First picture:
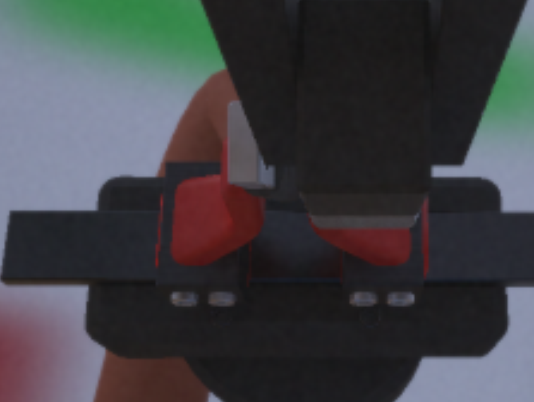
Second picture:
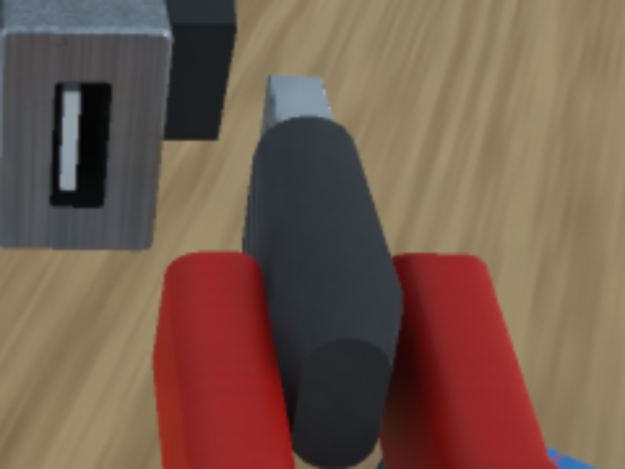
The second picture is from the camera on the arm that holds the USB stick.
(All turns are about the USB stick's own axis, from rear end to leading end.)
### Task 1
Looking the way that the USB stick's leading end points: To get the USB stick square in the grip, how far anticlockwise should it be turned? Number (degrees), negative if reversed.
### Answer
+0.4
